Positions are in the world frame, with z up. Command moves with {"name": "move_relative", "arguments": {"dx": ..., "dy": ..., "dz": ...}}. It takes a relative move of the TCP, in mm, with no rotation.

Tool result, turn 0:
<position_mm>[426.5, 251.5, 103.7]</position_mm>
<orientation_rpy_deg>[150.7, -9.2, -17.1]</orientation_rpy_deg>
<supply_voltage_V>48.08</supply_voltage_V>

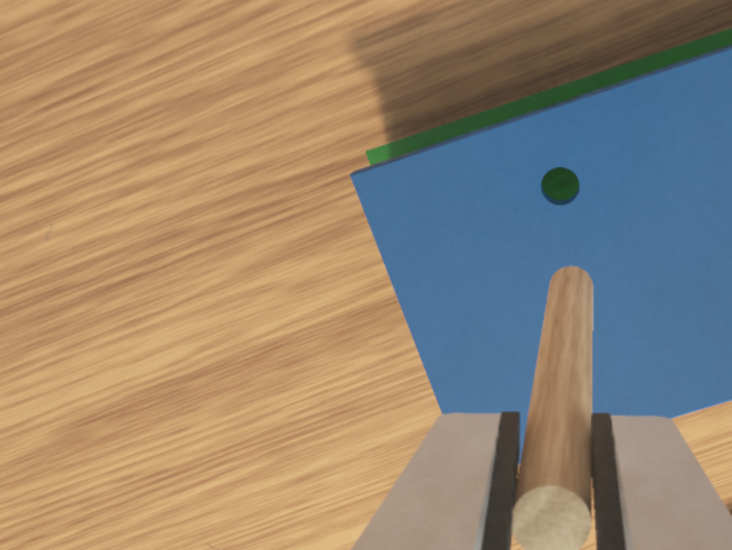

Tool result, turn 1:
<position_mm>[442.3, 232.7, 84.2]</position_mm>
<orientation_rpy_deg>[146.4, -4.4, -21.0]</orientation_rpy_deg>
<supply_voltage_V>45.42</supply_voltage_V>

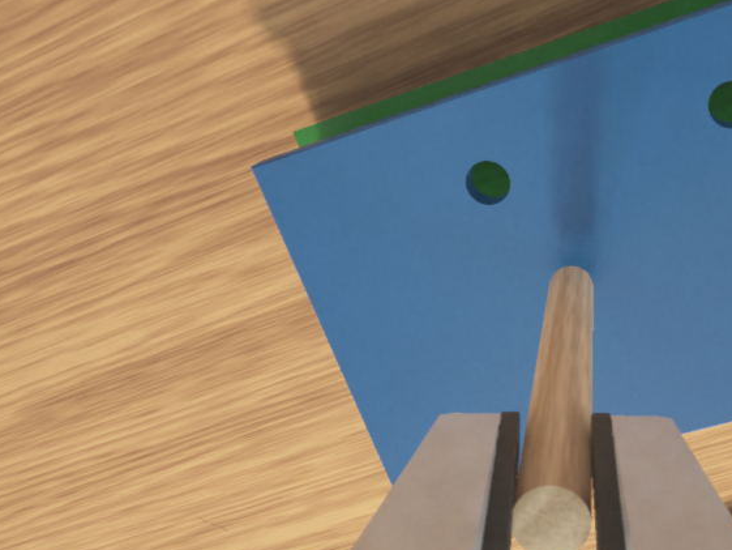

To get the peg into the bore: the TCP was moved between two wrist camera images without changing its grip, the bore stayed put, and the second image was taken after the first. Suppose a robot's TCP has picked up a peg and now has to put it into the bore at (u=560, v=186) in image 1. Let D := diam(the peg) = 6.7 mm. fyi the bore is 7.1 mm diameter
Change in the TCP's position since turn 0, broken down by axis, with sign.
[15.8, -18.8, -19.5]
